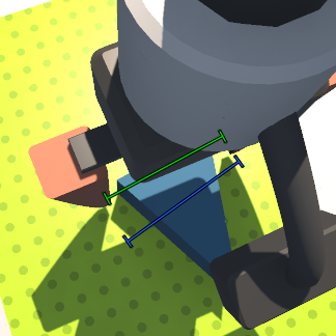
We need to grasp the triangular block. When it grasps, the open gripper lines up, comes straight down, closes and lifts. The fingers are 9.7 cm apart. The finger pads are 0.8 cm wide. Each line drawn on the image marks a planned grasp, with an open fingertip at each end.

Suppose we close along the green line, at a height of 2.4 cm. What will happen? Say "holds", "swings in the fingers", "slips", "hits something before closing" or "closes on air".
holds
